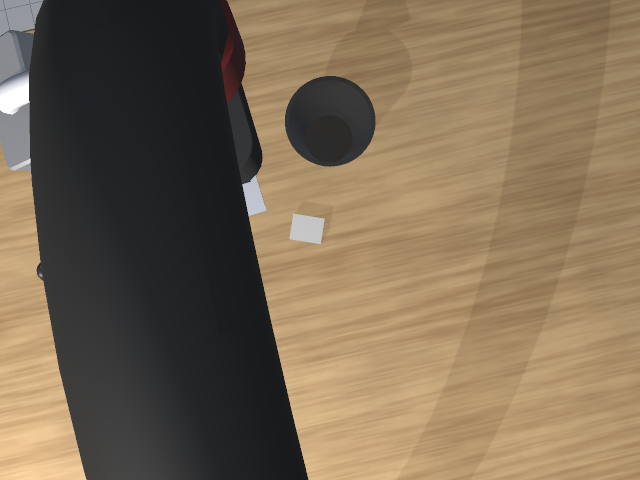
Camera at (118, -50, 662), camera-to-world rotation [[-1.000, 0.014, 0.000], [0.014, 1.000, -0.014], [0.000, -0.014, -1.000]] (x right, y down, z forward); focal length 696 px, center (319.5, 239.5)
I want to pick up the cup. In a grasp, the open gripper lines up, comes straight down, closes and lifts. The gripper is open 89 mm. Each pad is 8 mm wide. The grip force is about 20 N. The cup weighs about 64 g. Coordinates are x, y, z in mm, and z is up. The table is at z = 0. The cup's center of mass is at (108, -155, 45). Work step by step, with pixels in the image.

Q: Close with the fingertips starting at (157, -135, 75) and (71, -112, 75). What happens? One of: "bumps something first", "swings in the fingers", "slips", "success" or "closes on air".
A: Open fingertips: (271, 149) and (373, 175)
Their height above the table: 75 mm
Way in: clear.
The fingers overlap it by 20 mm from their tips.
They meet a corner or a slope.
That's too steep for friction to hold.
Answer: slips
